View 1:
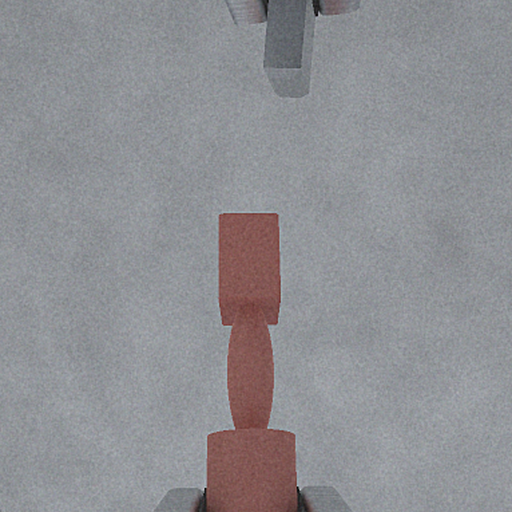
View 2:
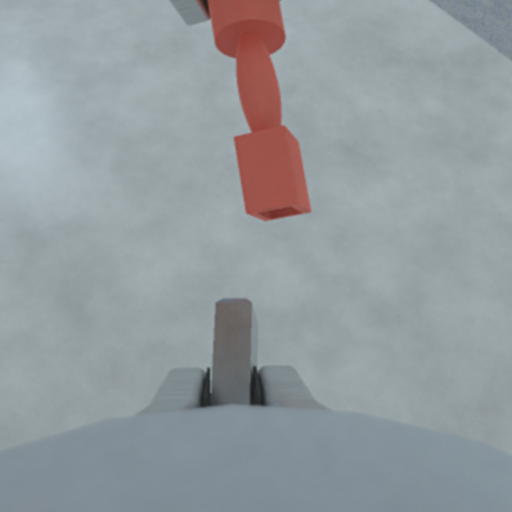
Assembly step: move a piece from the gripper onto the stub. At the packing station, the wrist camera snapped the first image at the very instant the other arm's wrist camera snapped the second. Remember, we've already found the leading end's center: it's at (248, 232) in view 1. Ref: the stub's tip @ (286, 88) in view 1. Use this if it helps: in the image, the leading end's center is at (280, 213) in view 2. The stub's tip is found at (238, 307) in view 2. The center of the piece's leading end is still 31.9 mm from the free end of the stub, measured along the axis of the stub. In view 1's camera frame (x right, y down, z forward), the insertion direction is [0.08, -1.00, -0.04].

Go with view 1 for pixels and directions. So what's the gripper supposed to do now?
Swing the piece's back end 5° left and 20° away from the camera, pivoting on its leading end. Twist it 10° counterclockwise, as seen from its back end. Move the piece 6 mm right and 16 mm toward the camera. Then slide it straight on.
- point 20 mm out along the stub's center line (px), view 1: (279, 176)
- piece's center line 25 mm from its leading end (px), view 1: (249, 326)
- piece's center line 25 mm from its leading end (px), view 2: (265, 127)
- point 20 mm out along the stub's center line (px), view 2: (240, 230)
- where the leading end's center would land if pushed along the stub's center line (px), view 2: (279, 325)
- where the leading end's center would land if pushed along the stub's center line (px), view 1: (259, 106)
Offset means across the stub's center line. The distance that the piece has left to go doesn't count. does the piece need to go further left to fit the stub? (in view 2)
yes
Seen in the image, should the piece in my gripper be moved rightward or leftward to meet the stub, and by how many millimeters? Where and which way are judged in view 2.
Leftward, 10 mm
